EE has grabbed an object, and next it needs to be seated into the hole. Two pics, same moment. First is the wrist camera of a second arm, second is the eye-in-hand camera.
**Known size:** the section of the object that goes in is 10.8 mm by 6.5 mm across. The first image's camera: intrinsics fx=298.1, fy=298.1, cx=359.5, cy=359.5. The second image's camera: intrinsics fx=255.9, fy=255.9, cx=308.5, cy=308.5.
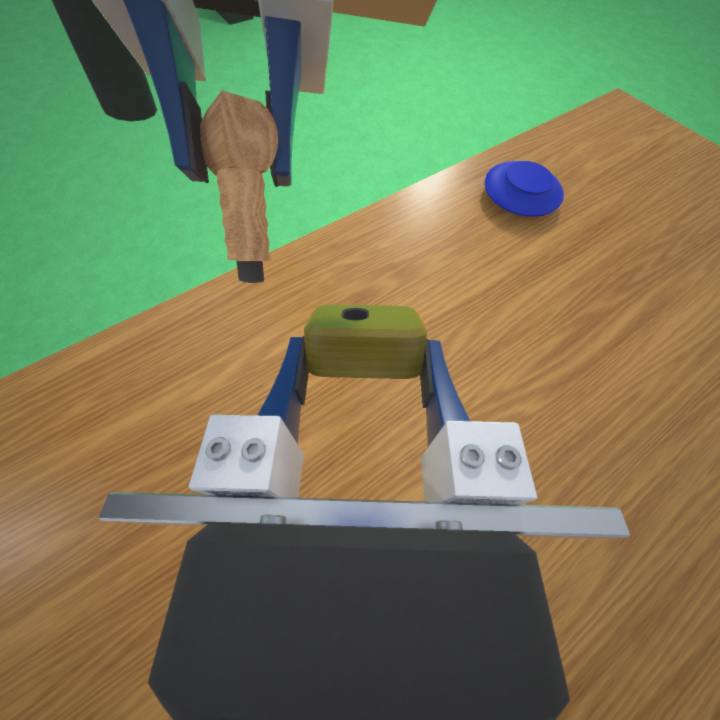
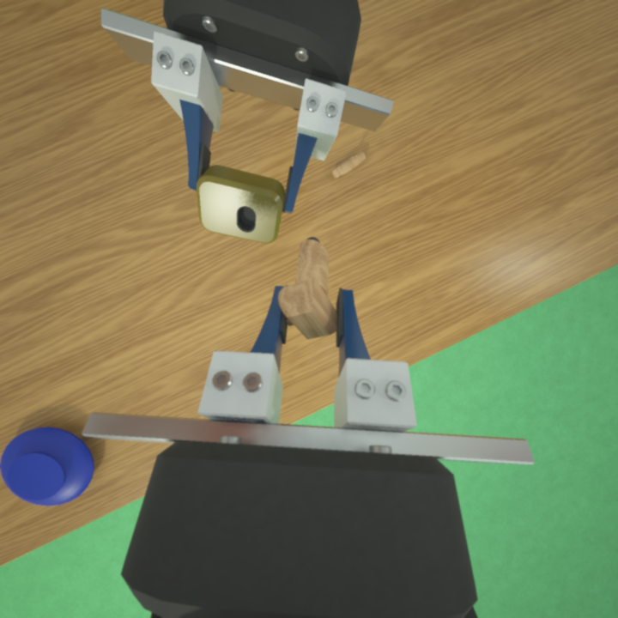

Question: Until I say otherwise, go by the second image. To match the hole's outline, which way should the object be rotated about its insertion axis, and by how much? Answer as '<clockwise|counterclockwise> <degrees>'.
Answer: clockwise 39
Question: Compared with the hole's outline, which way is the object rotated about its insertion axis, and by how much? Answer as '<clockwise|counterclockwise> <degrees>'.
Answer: counterclockwise 39
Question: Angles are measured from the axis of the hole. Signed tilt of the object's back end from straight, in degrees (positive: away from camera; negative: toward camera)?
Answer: +6°
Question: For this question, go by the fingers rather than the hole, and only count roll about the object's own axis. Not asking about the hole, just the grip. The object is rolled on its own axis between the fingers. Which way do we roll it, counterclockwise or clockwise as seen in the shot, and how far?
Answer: Clockwise, 28°
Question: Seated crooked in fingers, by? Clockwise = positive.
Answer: -28°
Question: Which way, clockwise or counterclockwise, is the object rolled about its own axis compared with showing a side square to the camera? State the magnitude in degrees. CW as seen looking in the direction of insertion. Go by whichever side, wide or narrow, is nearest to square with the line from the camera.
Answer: counterclockwise, 28°
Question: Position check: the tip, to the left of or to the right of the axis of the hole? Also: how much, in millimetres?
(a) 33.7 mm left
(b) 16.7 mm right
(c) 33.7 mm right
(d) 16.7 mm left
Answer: c
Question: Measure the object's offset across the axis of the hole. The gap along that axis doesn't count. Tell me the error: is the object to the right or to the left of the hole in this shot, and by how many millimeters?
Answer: To the right, 33.7 millimeters
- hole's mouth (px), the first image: (355, 313)
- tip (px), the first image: (251, 281)
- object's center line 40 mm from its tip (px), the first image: (235, 131)
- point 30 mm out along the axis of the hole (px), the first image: (356, 215)
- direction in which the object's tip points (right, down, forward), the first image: [-0.02, 0.93, 0.36]
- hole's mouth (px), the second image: (246, 219)
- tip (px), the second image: (314, 245)
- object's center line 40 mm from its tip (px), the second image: (310, 314)
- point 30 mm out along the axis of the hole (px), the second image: (231, 256)
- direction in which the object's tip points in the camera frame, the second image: [0.05, -0.79, 0.61]
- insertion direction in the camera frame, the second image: [0.03, -0.72, 0.69]
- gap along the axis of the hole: 10.4 mm
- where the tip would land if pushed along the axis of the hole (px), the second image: (314, 234)
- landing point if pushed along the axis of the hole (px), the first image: (256, 312)
